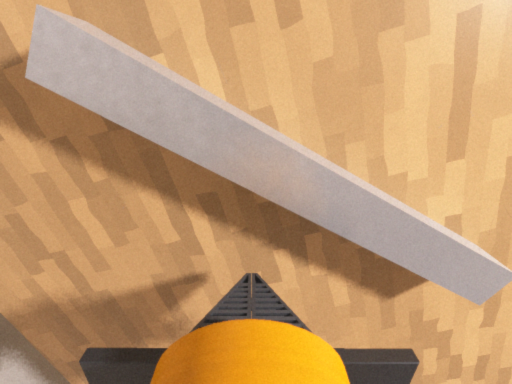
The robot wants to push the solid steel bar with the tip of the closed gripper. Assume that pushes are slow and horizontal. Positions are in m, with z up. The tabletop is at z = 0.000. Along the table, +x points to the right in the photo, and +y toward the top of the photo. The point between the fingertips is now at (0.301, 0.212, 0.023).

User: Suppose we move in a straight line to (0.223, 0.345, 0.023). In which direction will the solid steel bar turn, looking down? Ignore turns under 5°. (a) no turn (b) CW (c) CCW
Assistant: b

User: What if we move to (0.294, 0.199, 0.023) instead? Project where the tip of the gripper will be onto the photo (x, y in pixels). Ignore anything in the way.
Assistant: (241, 293)

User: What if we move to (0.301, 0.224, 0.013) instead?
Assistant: (251, 250)
